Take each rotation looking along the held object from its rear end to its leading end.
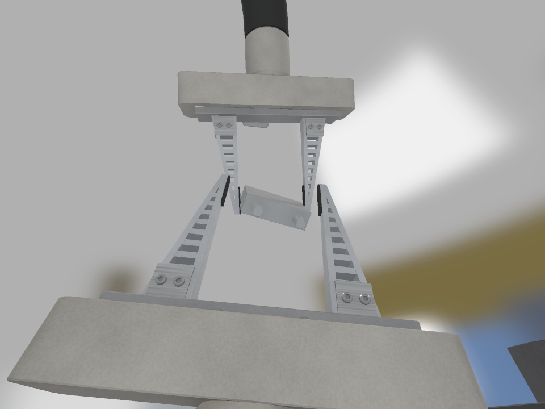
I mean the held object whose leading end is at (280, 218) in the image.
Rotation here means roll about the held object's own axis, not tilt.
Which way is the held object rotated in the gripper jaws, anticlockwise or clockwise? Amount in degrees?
19° anticlockwise

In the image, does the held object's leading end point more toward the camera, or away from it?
Toward
